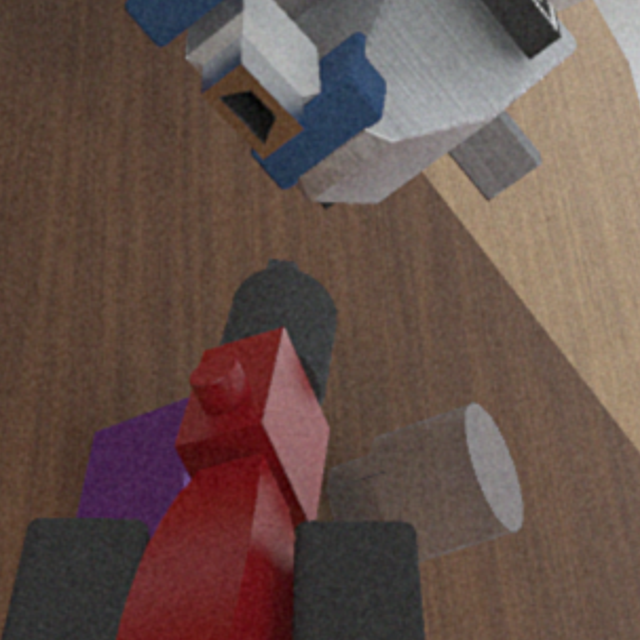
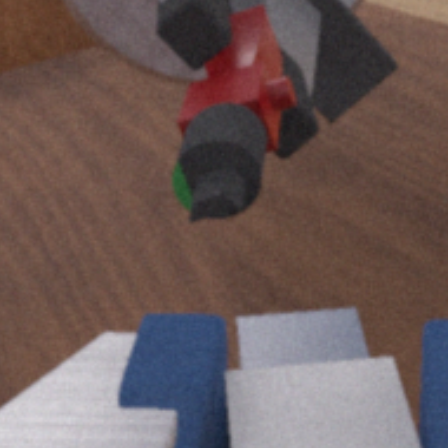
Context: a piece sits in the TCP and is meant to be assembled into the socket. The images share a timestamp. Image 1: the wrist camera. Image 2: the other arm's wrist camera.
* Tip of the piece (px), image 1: (292, 280)
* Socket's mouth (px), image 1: (252, 112)
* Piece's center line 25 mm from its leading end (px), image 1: (259, 422)
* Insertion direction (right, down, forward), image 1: [-0.02, -0.51, 0.86]
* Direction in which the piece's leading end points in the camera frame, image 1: [0.10, -0.44, 0.89]
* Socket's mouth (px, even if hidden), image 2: (296, 341)
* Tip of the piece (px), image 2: (211, 207)
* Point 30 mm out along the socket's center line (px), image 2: (267, 185)
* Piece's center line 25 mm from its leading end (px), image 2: (230, 121)
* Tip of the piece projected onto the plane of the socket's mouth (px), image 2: (223, 351)
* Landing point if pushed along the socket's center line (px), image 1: (288, 153)

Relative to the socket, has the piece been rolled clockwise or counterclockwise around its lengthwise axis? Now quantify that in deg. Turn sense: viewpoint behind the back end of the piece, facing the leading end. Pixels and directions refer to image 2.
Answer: 18° clockwise

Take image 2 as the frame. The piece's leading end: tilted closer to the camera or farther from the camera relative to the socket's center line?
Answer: Closer

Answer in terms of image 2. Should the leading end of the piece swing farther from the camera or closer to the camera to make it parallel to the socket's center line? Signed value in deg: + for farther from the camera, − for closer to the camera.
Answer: 3

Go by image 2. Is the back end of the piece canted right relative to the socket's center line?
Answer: Yes
